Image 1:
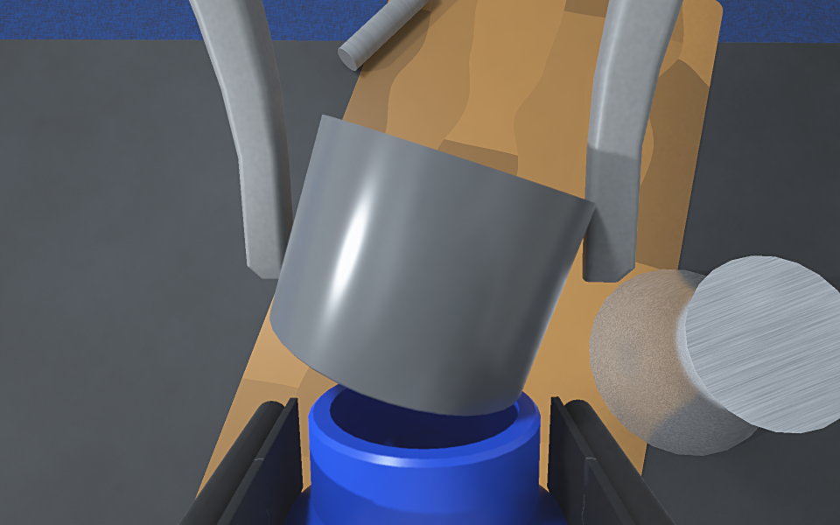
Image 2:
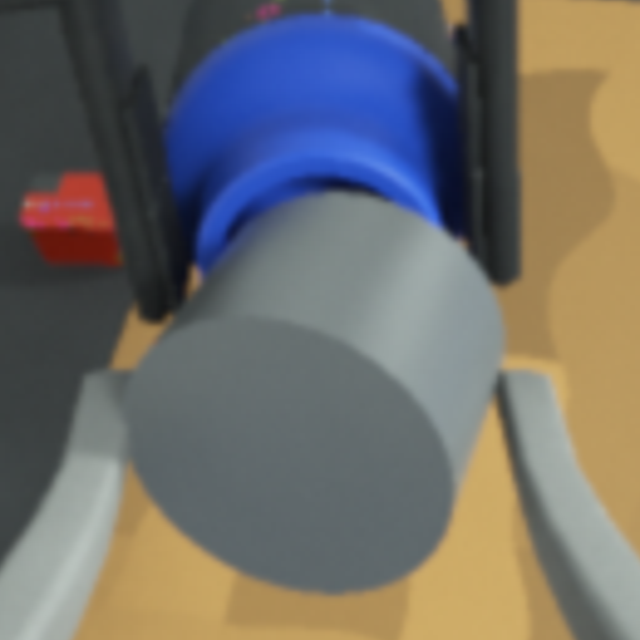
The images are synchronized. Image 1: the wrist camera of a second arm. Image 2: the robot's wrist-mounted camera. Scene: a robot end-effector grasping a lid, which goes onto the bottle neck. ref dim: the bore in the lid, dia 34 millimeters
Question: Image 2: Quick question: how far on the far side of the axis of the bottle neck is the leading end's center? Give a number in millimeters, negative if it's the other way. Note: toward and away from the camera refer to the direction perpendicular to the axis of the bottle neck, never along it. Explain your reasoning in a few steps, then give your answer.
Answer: Image 2: leading end at [355, 330], bottle neck at [320, 266]
Image 1: leading end at [398, 342], bottle neck at [424, 403]
Let g be the gap along the axis, d the offset away from image 2's camera, and s the offset to the right in image 2
s ≈ 4.2 mm
In image 2 it looks 8.3 mm out along the axis: 0.54 g + 0.84 d - 0.02 s = 8.3
In image 1 it looks 8.8 mm out along the axis: 0.92 g + 0.39 d + 0.03 s = 8.8
Solving: g = 7.1 mm, d = 5.4 mm
=> 5.4
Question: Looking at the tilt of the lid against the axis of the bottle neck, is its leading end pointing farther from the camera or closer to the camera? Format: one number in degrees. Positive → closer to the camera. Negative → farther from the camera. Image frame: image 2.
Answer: -3
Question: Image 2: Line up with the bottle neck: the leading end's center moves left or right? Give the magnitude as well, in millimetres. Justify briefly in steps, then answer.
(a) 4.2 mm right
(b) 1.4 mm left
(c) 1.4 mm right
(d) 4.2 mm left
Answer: Leading end at [355, 330], bottle neck at [320, 266]
Gap along the axis ≈ 7.1 mm
Pushed straight on, it lands at [353, 298]
Its miss has a component of 32.1 px right
Scale that way ≈ 7.6 px/mm
Offset = 32.1 / 7.6 = 4.2 mm
=> d
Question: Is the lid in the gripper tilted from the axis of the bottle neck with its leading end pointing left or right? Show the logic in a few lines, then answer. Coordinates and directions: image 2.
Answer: Leading end at [355, 330]
20 mm back along its center line: [305, 422]
If it were straight, that would be at [361, 433]
The difference has a component of 55.4 px left
At about 8.71 px/mm, that's 55.4 / 8.71 = 6.4 mm
Its back end leans asin(6.4 / 20) = 19° that way, so its leading end points right
=> Right
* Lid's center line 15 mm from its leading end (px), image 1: [429, 249]
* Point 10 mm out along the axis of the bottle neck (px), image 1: [423, 334]
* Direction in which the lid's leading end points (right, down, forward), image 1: [-0.30, 0.93, 0.21]
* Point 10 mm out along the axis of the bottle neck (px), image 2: [321, 310]
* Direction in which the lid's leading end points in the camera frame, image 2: [0.32, -0.60, 0.73]
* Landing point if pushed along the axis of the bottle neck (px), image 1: [399, 388]
